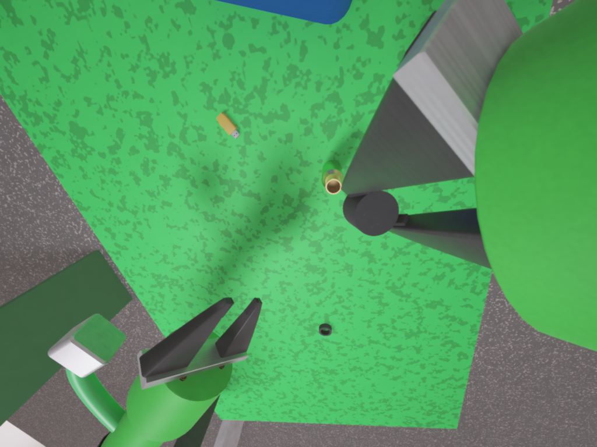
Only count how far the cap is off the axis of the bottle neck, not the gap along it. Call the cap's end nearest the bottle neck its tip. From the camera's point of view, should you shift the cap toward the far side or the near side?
The far side
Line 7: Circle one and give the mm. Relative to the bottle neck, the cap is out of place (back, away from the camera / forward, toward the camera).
Forward, toward the camera, 11.9 mm
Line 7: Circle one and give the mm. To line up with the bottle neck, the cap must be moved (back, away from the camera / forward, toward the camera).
Back, away from the camera, 11.9 mm
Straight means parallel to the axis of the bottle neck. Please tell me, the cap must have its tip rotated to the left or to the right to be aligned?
To the right.
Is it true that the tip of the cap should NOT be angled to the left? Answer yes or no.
yes
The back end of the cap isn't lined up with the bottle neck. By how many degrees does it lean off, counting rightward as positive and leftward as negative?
+17.0°
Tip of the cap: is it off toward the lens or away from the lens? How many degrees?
Away from the lens, 5.9°
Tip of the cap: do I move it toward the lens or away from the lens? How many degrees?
Toward the lens, 5.9°
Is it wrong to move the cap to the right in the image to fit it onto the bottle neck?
Yes
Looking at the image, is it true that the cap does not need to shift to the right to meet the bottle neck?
Yes
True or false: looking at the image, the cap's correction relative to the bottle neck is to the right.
False
